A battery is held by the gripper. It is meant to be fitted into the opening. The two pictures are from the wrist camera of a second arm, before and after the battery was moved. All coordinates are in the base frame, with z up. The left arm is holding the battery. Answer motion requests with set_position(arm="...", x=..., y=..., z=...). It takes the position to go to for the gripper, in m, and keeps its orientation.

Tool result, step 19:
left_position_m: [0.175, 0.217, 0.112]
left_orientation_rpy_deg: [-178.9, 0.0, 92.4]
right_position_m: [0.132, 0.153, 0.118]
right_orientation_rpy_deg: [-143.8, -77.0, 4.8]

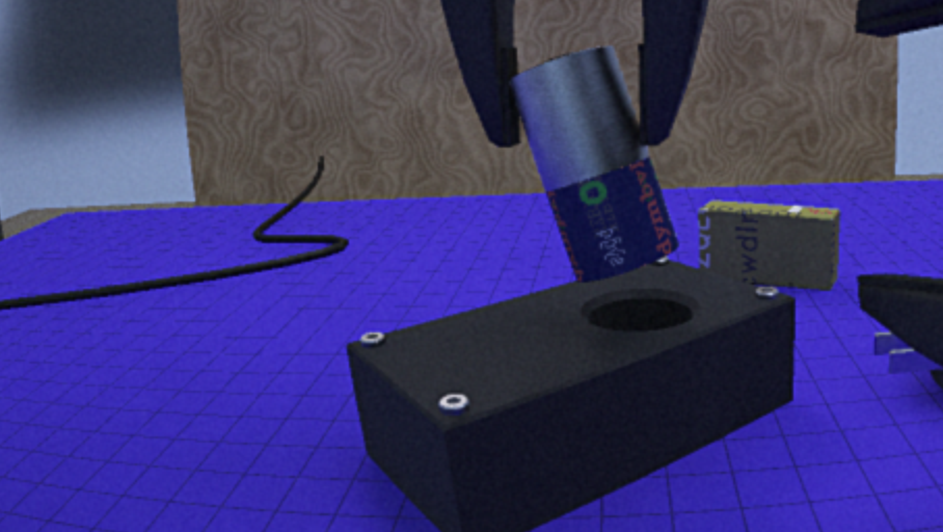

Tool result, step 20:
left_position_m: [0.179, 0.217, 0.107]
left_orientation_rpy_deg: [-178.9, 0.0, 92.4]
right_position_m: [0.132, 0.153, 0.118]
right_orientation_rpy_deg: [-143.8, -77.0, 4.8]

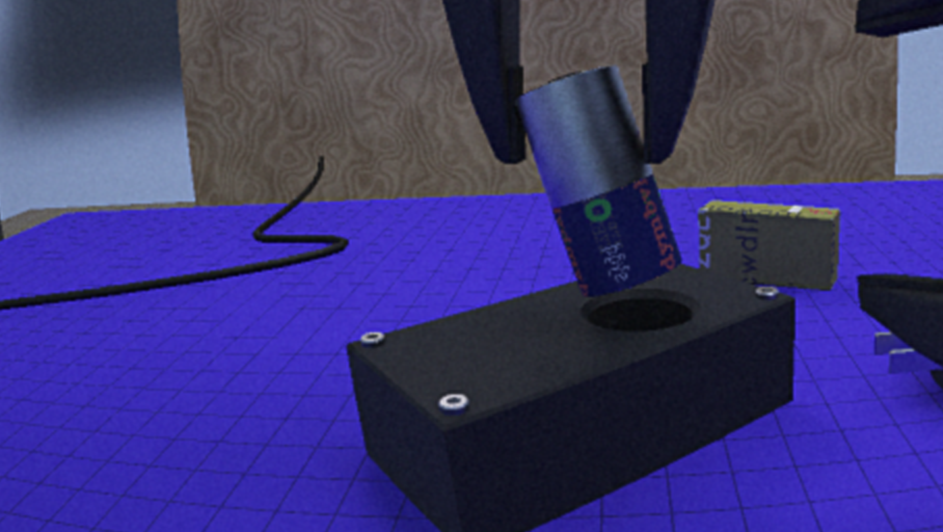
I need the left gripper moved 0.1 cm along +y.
set_position(arm="left", x=0.179, y=0.218, z=0.107)
